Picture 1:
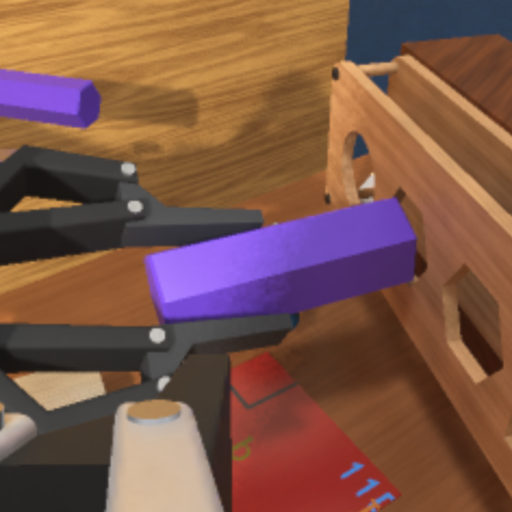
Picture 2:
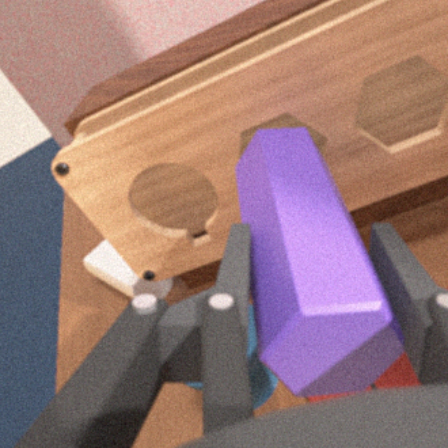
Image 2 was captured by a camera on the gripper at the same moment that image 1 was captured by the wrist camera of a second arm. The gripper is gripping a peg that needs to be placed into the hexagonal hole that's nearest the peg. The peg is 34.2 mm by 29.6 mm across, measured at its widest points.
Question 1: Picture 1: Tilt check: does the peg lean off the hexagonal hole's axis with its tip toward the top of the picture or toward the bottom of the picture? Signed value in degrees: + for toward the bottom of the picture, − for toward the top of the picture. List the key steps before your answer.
Tip at (395,239)
50 mm back along its center line: (265,272)
If it were straight, that would be at (260,260)
The difference has a component of 12.3 px toward the bottom of the picture
At about 2.91 px/mm, that's 12.3 / 2.91 = 4.2 mm
Its tail end leans asin(4.2 / 50) = 5° that way, so its tip points toward the top of the picture
Final answer: -5
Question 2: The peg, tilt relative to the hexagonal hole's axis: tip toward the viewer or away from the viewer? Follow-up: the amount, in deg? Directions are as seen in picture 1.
3° away
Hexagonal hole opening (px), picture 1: (404,237)
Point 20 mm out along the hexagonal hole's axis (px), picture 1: (352,246)
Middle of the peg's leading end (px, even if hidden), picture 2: (280,163)
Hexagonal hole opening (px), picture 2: (281,157)
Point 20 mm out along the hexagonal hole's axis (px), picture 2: (284,185)
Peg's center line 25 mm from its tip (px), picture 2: (291,199)
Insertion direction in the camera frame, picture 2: [0.00, -0.54, 0.84]
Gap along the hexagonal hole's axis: 3.0 mm
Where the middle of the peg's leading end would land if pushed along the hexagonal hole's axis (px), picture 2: (280,159)
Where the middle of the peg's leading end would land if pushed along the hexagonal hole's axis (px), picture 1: (403,237)
